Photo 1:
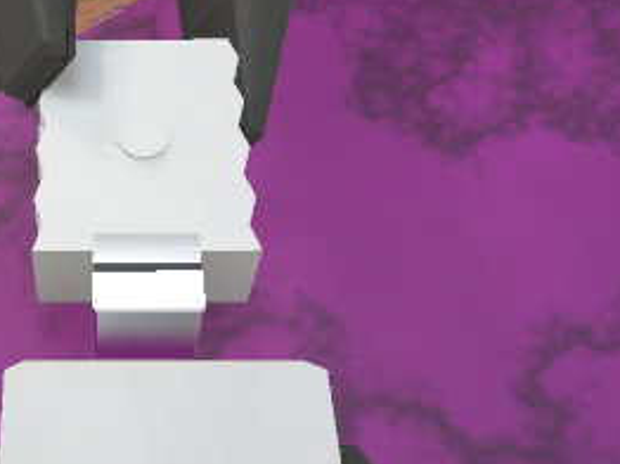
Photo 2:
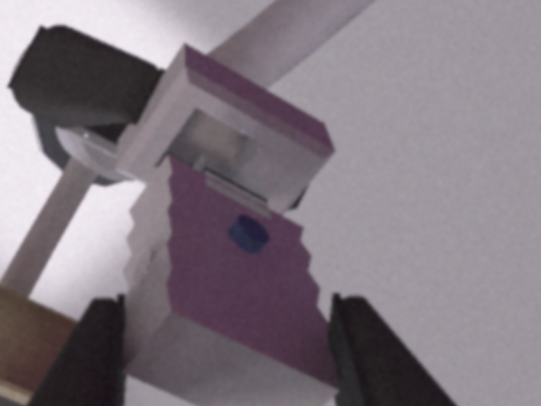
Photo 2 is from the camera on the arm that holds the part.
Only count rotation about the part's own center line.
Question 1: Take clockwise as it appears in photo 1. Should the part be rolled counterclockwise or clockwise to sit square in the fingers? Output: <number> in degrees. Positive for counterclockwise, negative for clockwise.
-32
